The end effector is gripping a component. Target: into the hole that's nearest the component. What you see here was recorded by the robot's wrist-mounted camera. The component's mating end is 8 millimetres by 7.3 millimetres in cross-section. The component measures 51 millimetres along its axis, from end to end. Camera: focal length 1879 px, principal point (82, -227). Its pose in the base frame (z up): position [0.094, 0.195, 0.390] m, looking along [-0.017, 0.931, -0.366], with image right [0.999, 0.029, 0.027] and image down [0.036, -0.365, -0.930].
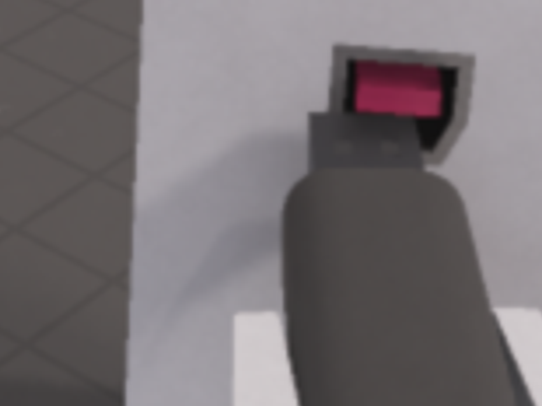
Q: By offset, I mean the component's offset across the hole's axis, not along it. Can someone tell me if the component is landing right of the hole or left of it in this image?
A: It's landing left of it.
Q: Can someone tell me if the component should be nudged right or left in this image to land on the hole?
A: It should be nudged right.
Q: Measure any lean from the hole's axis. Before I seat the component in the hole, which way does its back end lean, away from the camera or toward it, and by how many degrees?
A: Toward the camera, by 3 degrees.
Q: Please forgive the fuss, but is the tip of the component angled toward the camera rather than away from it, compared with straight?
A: No
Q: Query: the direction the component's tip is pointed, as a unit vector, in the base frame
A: [0.03, 1.00, -0.06]
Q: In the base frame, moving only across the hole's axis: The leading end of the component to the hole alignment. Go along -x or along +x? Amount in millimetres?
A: +x, 2.9 mm
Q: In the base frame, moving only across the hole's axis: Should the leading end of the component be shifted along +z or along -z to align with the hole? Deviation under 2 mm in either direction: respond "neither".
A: +z
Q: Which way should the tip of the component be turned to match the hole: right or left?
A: Right
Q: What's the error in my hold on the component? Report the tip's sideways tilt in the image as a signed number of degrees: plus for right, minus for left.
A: -3°
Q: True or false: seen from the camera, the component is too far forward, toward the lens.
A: False
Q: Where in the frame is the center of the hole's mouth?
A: (398, 106)
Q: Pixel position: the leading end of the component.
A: (358, 154)
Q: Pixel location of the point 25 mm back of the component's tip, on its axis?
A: (389, 344)
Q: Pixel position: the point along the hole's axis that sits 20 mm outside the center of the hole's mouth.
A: (413, 260)
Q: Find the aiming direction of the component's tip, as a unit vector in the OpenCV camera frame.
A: [0.06, -0.30, 0.95]
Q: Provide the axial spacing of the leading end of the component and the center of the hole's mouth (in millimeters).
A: 2.5 mm
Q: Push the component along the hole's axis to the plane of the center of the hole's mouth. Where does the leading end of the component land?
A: (357, 136)
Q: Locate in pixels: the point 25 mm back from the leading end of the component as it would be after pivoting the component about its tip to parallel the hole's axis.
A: (370, 364)
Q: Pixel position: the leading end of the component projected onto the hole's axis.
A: (400, 123)
